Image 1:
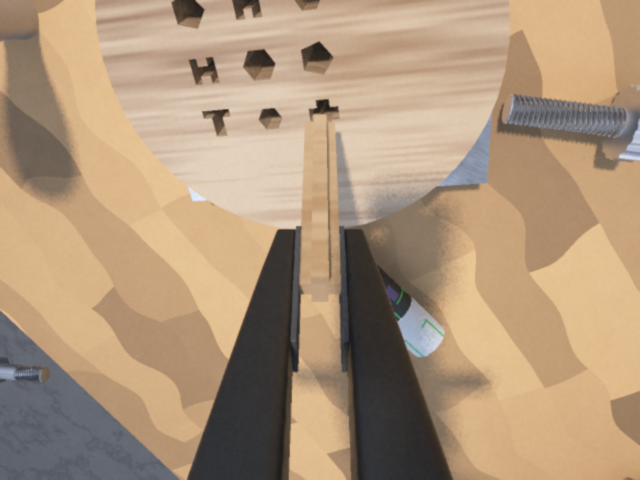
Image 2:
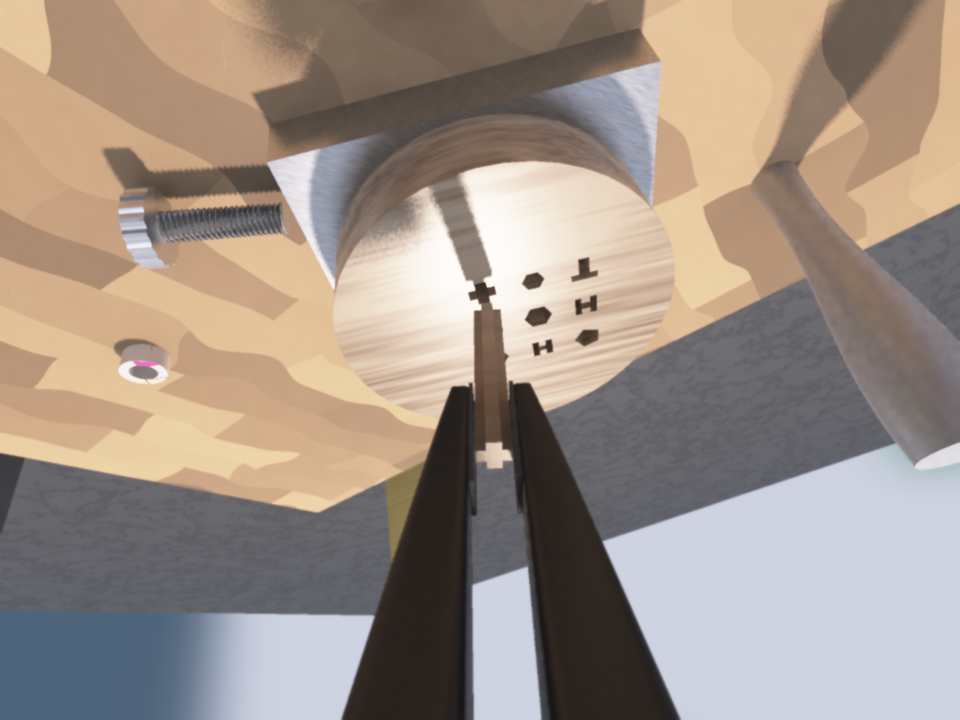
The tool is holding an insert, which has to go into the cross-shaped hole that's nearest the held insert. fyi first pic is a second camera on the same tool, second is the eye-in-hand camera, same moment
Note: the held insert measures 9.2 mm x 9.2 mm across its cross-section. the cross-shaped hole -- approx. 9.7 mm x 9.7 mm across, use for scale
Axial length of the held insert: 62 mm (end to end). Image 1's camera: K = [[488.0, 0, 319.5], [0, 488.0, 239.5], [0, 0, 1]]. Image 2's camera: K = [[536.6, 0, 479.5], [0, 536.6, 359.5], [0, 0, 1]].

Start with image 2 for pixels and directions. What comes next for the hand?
Swing the insert's rear end 5 degrees to the right and 11 degrees away from the viewer, pivoting on its tip. Roll it 9 degrees anticlockwise, as seen from its rear end. Then guide it straight in.
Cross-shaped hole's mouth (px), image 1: [324, 113]
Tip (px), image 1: [320, 127]
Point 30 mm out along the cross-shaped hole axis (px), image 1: [312, 156]
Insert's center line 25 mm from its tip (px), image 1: [320, 180]
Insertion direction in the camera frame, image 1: [0.12, -0.60, 0.79]
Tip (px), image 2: [487, 314]
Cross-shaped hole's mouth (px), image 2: [482, 293]
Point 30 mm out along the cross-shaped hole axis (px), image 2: [496, 356]
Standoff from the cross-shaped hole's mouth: 10.8 mm
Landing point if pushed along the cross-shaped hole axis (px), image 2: [482, 293]
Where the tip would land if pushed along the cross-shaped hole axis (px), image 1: [323, 113]
